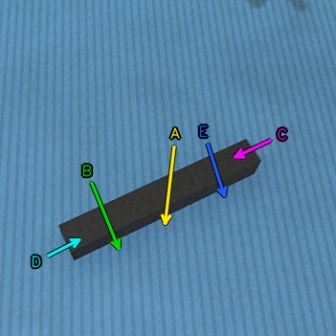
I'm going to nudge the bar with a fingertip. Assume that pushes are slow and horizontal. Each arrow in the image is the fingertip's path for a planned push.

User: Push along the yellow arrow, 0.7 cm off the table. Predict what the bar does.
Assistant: It slides, and turns clockwise by about 30° (seen from above).
